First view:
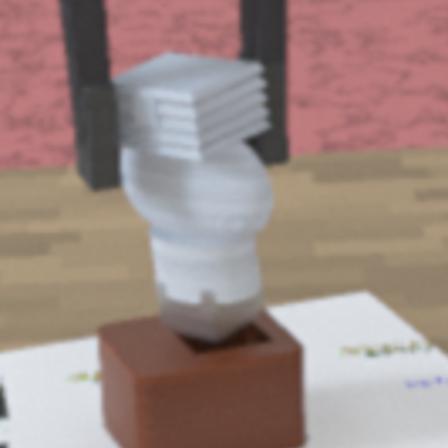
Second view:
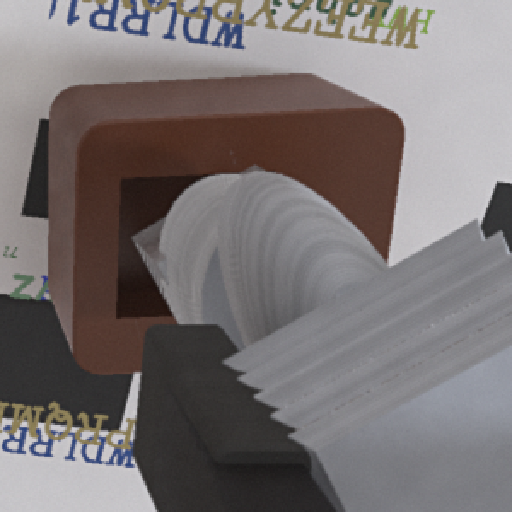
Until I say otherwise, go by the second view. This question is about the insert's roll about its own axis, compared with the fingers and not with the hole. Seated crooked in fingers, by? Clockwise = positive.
-32°
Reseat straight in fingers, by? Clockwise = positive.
+32°
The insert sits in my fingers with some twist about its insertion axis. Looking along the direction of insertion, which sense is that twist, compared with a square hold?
Counterclockwise
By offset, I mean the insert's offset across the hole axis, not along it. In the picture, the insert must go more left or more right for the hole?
More left
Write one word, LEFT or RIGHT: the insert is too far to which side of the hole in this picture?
RIGHT
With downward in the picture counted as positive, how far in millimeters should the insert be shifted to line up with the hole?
+0.8 mm
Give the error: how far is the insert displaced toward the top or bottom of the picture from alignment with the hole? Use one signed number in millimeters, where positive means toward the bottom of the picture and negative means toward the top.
-0.8 mm
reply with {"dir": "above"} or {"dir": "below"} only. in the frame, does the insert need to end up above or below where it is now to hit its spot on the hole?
{"dir": "below"}
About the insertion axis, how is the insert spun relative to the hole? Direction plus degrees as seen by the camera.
CCW 28°
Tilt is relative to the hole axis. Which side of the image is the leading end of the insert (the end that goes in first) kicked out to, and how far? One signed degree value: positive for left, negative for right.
6°
